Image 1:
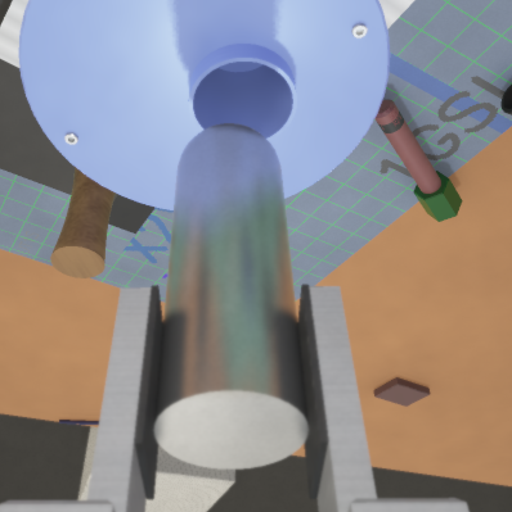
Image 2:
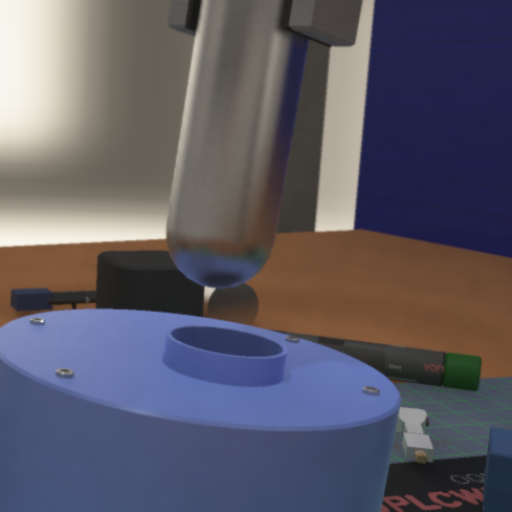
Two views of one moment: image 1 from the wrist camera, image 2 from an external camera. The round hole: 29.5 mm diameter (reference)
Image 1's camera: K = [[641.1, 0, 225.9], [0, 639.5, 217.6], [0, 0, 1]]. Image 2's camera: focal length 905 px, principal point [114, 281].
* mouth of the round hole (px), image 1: [243, 104]
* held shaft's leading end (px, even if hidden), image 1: [229, 145]
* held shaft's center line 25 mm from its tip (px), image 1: [229, 203]
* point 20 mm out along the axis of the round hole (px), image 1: [245, 148]
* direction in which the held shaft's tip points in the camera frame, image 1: [0.00, -0.68, 0.74]
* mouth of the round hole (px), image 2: [226, 340]
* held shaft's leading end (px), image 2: [211, 286]
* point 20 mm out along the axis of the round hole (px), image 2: [237, 265]
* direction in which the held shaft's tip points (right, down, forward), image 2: [-0.15, 0.98, 0.13]
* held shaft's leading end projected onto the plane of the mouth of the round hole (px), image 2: [204, 338]
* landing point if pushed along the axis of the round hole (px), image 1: [228, 116]
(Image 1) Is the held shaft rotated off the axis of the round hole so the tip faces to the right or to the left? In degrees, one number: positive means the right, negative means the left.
1
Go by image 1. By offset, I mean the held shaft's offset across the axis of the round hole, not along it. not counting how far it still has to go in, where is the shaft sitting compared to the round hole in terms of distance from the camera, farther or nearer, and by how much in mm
farther, 3.8 mm
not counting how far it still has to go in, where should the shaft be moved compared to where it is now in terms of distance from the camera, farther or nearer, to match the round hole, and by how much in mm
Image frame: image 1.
nearer, 3.8 mm
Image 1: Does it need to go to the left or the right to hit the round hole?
right
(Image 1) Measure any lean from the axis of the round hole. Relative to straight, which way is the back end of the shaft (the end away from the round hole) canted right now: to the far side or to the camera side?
Camera side
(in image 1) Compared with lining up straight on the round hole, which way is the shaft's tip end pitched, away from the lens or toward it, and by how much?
Away from the lens, 3°
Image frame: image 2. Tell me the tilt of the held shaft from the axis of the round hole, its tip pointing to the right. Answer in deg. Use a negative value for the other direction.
-1
